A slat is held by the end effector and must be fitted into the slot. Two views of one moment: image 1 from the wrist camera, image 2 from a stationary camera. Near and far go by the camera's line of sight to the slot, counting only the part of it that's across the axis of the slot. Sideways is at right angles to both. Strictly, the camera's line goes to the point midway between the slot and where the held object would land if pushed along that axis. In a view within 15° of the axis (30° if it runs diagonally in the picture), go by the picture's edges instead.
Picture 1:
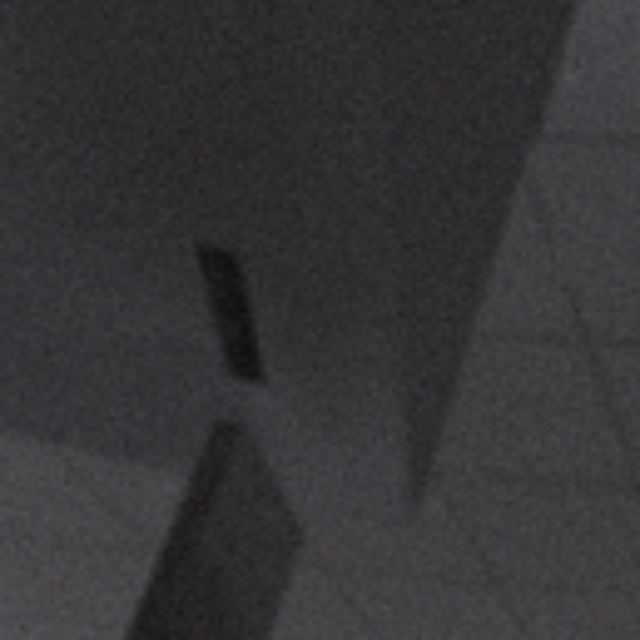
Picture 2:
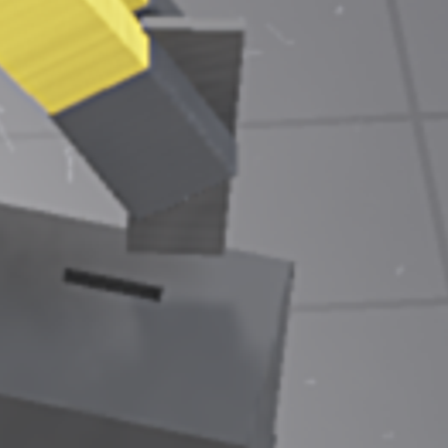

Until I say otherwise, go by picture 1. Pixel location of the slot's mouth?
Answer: (232, 318)

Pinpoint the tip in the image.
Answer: (264, 478)

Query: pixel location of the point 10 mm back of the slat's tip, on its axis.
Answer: (225, 579)

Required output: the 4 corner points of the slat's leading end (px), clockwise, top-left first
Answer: (215, 417), (245, 422), (308, 532), (281, 527)

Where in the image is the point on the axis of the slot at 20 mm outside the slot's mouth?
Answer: (152, 529)

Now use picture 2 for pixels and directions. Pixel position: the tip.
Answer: (174, 249)

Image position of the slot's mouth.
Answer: (112, 284)

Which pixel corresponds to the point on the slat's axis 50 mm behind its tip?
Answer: (189, 59)

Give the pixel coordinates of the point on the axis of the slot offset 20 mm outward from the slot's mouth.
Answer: (116, 210)

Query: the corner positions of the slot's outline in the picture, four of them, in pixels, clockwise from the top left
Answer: (64, 267), (163, 287), (159, 301), (60, 281)

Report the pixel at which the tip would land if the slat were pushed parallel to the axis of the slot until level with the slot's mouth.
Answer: (172, 279)

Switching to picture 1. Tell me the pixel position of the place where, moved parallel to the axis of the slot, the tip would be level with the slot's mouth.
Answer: (292, 399)

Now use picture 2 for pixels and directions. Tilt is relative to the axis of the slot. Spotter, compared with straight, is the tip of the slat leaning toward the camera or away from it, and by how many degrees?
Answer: Away from the camera, 2°

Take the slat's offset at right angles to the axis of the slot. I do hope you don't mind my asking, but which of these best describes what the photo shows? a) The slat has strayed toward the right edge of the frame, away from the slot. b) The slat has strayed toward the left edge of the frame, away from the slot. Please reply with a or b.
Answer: a

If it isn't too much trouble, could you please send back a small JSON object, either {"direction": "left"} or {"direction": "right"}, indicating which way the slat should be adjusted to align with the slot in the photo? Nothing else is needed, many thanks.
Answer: {"direction": "left"}

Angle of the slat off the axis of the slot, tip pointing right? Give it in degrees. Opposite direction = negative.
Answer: 0

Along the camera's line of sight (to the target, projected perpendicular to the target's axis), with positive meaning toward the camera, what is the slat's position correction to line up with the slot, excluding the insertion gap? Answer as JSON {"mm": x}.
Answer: {"mm": 2.2}

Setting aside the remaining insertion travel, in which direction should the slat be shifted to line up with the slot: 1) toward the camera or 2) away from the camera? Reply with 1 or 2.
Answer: 1

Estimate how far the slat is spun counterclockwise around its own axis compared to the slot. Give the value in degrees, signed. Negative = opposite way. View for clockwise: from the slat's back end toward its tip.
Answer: 12

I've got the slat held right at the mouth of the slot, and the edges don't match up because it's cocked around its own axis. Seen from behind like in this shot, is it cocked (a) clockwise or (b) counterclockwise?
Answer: b

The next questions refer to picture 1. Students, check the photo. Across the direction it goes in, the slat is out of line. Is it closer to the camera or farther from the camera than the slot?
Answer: Farther

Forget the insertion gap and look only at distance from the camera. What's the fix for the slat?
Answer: Move it toward the camera.
